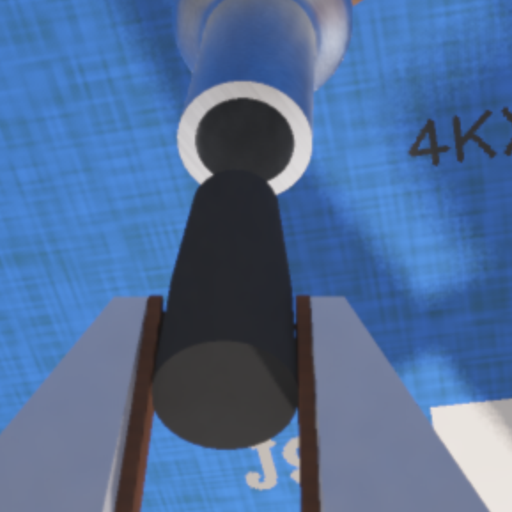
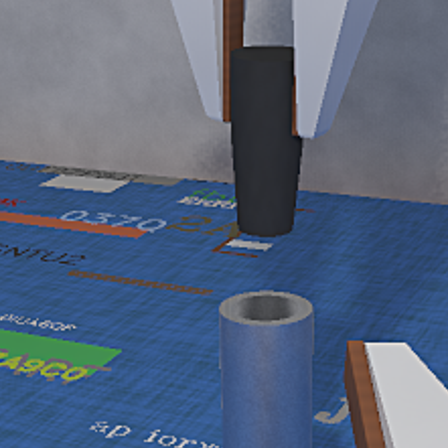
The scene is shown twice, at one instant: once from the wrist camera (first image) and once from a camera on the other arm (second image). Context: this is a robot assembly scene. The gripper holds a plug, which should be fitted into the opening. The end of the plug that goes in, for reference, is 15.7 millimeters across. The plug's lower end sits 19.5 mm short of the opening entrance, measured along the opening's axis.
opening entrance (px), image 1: [244, 142]
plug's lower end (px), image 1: [235, 206]
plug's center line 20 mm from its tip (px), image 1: [231, 291]
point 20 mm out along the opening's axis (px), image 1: [234, 209]
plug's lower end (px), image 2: [265, 227]
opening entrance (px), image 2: [265, 307]
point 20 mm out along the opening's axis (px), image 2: [264, 225]
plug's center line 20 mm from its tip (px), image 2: [267, 141]
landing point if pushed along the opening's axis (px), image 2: [266, 307]
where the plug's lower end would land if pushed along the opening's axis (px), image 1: [245, 142]

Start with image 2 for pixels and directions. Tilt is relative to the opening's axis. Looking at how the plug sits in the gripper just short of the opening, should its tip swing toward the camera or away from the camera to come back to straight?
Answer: Its tip should swing 2° toward the camera.

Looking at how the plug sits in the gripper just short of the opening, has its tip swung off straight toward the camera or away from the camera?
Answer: Its tip has swung 2° away from the camera.

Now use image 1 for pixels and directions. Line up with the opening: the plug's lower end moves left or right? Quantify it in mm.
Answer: 0 mm
